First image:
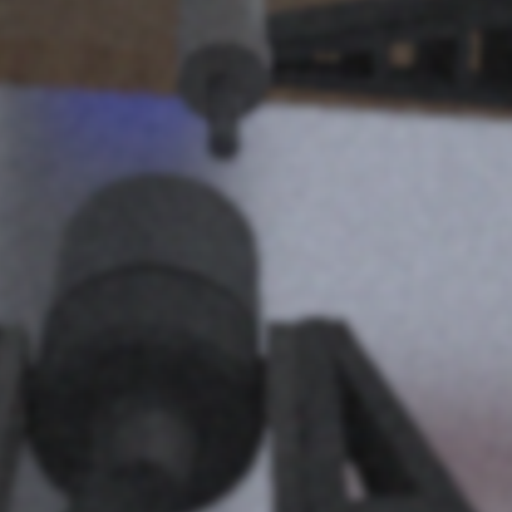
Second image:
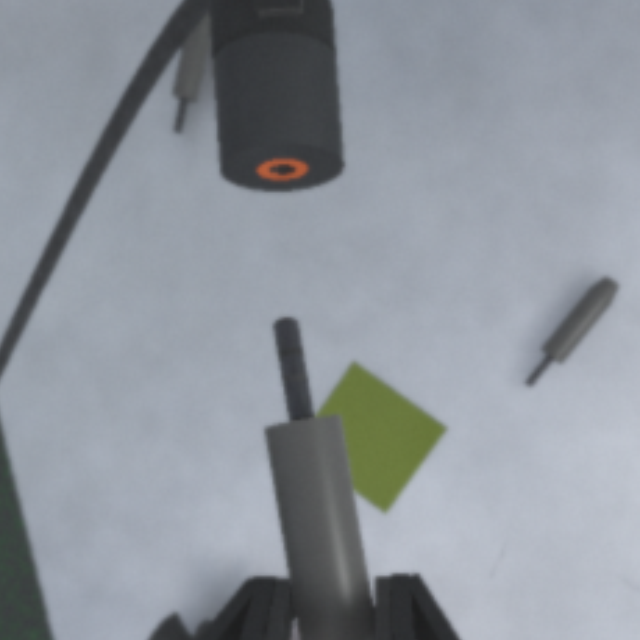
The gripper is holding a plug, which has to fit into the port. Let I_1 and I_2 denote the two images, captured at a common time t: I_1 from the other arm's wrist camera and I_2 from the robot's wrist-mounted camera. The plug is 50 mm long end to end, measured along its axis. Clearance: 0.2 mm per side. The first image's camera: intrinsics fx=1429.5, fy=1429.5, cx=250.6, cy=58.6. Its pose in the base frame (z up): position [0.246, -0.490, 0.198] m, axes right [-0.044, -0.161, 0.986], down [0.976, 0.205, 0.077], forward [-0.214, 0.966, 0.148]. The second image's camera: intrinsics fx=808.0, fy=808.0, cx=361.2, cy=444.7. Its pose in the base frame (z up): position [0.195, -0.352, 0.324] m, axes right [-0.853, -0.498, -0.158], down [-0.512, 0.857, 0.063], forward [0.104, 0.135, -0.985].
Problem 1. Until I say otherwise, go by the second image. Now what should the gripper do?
Tilt the plug's back end 6 degrees left, pivoting on its tip. Shift the plug 1 mm right and 6 mm away from the camera. Then push it straight in.
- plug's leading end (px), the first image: [223, 150]
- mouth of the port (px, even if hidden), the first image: [159, 261]
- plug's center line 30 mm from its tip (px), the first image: [221, 17]
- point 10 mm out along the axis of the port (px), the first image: [163, 206]
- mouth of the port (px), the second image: [282, 169]
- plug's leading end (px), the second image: [284, 319]
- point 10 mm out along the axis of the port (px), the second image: [287, 239]
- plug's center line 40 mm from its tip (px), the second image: [335, 615]
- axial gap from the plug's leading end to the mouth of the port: 23 mm
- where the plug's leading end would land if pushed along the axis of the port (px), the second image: [273, 154]
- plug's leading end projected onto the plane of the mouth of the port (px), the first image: [223, 265]

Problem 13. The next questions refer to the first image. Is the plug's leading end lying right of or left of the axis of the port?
right

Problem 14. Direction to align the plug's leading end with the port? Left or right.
left
